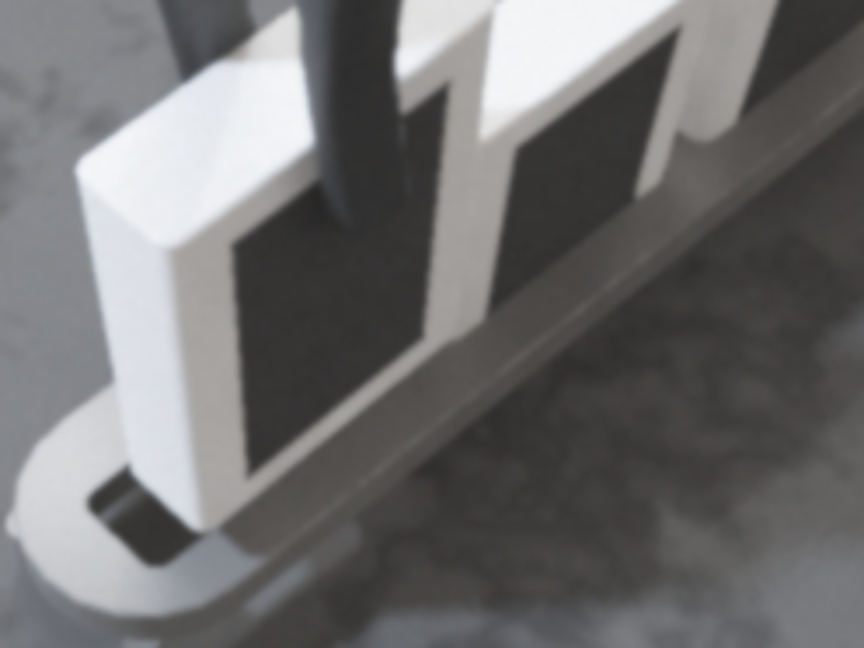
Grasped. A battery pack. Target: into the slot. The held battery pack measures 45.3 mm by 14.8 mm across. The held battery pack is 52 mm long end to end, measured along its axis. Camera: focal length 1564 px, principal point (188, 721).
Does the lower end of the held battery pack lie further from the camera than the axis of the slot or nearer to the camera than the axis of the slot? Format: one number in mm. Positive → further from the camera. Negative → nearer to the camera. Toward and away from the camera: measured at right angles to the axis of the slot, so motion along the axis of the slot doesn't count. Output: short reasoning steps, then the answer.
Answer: Lower end at (296, 398), slot at (246, 437)
Gap along the axis ≈ 7.1 mm
Pushed straight in, it lands at (295, 431)
Its miss has a component of 4.7 px further from the camera
Scale that way ≈ 6.17 px/mm
Offset = 4.7 / 6.17 = 0.8 mm
So: 0.8

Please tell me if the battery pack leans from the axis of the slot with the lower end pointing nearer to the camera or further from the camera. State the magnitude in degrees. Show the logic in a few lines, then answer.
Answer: If it were straight, the battery pack would be seen about 38° from end-on
It's seen about 36° from end-on
Its back end leans 38 - 36 = 2° nearer to the camera, so its lower end points further from the camera
So: 2° further

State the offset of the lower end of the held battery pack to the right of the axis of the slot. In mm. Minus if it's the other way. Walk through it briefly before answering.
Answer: Lower end at (296, 398), slot at (246, 437)
Gap along the axis ≈ 7.1 mm
Pushed straight in, it lands at (295, 431)
Its miss has a component of 48.5 px to the right
Scale that way ≈ 7.55 px/mm
Offset = 48.5 / 7.55 = 6.4 mm
So: 6.4
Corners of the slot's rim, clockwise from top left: (76, 501), (331, 309), (412, 374), (154, 576)
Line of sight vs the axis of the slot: 36°
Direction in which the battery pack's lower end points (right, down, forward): [0.07, 0.42, 0.91]
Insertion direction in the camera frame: [0.05, 0.44, 0.90]
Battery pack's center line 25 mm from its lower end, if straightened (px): (298, 261)
